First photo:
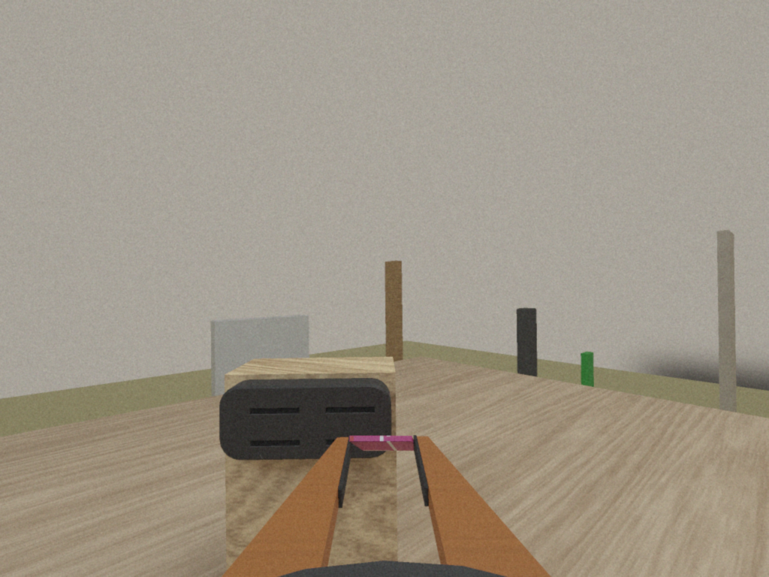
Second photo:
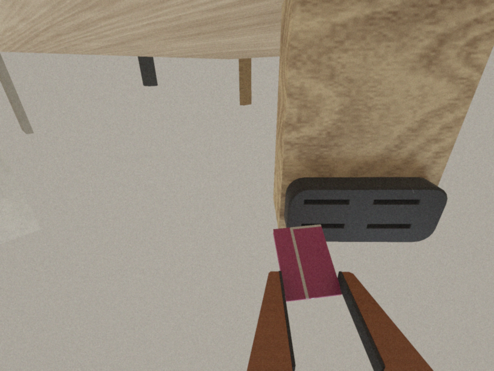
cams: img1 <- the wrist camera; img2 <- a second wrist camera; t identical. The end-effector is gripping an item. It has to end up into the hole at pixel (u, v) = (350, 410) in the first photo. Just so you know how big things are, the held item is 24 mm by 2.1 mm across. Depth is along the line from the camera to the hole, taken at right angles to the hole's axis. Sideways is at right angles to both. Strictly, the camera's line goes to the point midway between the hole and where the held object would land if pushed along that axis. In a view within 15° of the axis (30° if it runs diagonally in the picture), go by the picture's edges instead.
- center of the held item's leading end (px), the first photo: (389, 448)
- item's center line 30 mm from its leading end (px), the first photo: (381, 439)
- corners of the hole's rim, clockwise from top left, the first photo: (325, 407), (374, 406), (374, 412), (325, 413)
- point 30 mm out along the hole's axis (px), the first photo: (344, 433)
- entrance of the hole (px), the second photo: (322, 226)
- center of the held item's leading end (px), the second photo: (296, 227)
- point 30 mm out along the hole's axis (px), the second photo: (340, 264)
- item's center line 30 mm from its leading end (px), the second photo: (312, 293)
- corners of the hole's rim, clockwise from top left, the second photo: (301, 223), (344, 224), (343, 228), (301, 227)
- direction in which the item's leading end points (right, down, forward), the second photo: [-0.11, -0.83, 0.55]
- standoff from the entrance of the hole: 17.5 mm
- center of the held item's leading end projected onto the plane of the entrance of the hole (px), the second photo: (291, 208)
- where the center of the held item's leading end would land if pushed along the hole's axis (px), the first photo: (388, 433)
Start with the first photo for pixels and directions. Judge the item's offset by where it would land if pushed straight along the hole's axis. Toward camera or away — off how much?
10.0 mm away from the camera.
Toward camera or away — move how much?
10.0 mm toward the camera.
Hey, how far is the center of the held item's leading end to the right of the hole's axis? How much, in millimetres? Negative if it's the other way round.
20.3
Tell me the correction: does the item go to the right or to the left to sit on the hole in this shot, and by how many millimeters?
To the left, 20.3 millimeters
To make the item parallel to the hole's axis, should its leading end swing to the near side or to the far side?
near side
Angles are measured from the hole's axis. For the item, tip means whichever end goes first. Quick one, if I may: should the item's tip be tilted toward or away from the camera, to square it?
Toward
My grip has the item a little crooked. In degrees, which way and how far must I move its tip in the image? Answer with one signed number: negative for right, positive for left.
10°
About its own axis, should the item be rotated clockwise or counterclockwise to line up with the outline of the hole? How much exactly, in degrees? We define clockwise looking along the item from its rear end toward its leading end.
0°
